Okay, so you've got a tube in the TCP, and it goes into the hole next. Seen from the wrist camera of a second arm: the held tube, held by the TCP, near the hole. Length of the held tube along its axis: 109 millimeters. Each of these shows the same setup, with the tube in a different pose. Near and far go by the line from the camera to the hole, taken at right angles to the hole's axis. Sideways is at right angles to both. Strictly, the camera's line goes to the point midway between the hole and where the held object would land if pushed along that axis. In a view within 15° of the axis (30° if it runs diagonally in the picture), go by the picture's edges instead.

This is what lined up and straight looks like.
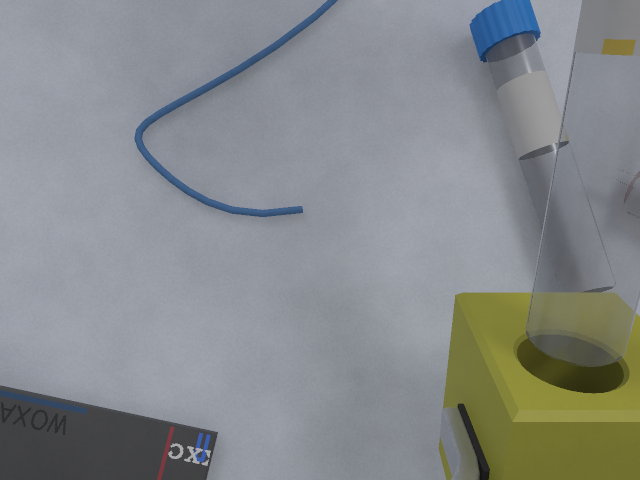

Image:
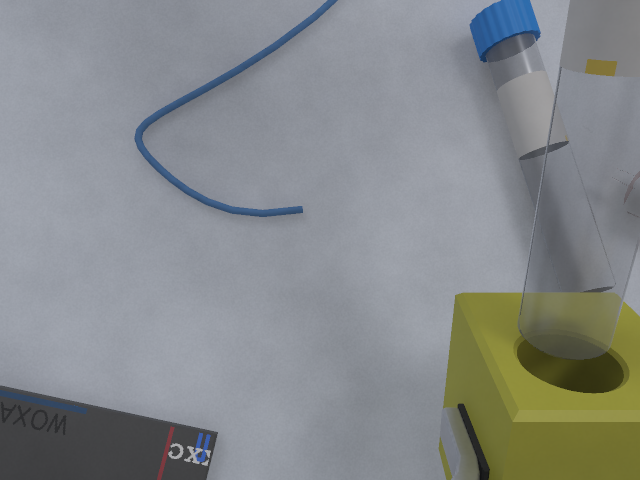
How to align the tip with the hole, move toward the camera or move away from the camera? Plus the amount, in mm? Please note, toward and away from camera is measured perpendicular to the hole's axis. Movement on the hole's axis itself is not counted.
5.2 mm toward
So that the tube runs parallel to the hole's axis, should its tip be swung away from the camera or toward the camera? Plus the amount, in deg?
5 degrees toward

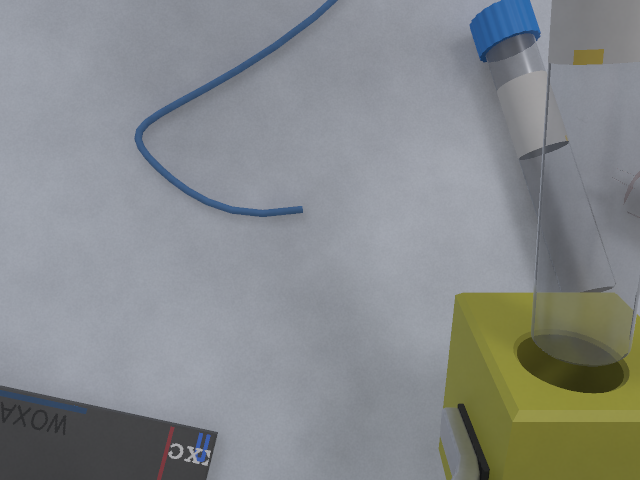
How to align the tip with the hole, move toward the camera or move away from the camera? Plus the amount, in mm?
1.8 mm toward

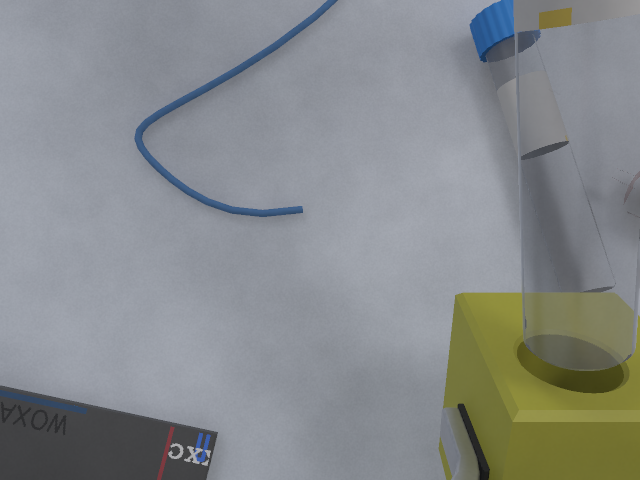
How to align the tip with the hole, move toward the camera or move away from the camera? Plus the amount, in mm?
9.3 mm away

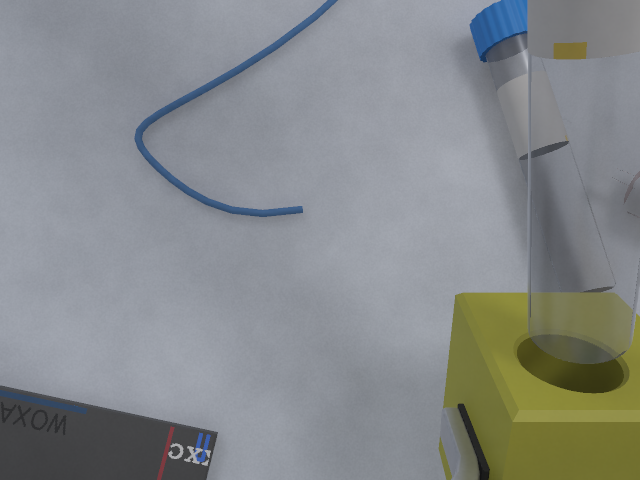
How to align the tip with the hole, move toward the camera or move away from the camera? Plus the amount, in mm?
2.0 mm away
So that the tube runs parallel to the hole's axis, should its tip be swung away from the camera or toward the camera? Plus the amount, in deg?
11 degrees toward

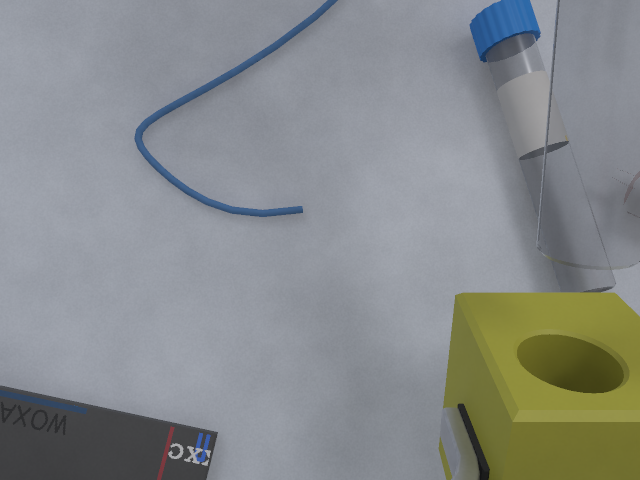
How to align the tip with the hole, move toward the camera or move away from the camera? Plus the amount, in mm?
0.1 mm toward
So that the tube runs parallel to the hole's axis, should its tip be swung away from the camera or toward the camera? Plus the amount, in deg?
3 degrees away
